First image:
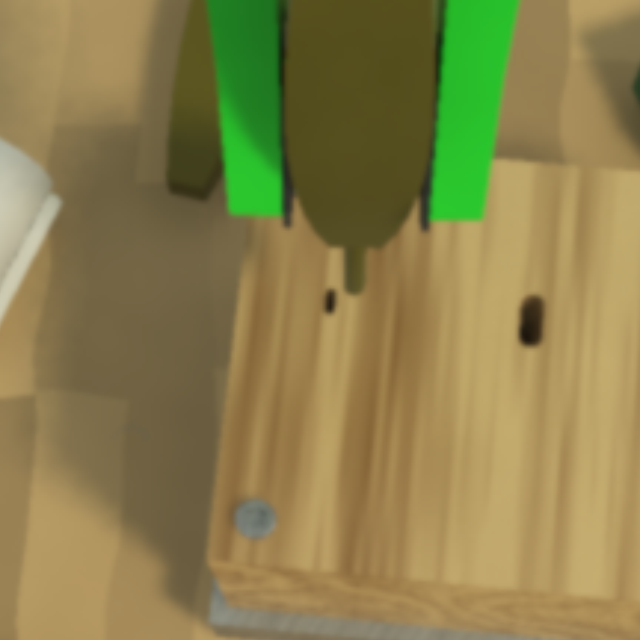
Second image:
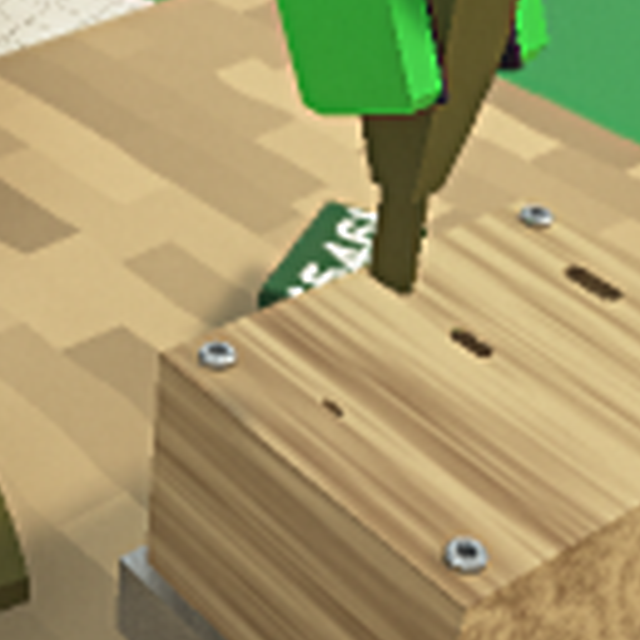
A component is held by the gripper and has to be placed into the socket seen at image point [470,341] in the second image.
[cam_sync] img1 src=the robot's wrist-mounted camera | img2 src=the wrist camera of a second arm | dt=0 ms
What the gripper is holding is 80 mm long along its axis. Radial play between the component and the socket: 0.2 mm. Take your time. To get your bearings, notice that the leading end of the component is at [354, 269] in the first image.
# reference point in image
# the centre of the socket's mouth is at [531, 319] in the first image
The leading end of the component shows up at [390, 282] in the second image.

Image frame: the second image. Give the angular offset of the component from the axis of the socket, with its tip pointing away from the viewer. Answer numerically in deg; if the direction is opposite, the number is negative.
0
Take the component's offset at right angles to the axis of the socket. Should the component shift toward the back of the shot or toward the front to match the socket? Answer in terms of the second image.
Toward the back
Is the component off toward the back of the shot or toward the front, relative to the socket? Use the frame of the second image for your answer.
Toward the front
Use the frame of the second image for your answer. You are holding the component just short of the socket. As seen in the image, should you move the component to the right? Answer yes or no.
Yes
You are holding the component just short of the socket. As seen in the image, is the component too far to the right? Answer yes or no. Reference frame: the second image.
No
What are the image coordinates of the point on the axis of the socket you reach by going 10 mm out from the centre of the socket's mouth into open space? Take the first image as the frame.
[541, 291]
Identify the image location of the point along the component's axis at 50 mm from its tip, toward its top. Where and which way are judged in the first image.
[361, 41]
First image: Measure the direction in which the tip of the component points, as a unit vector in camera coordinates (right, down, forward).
[0.00, 0.22, 0.98]
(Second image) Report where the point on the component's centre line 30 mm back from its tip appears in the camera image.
[425, 63]
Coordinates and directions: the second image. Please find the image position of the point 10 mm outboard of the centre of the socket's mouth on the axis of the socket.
[482, 282]
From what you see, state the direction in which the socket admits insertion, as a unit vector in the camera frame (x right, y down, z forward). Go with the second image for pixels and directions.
[-0.06, 0.83, 0.56]
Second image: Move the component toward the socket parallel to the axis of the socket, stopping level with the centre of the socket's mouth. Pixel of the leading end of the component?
[369, 413]
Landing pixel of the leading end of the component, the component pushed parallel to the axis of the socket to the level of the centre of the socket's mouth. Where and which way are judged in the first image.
[353, 329]
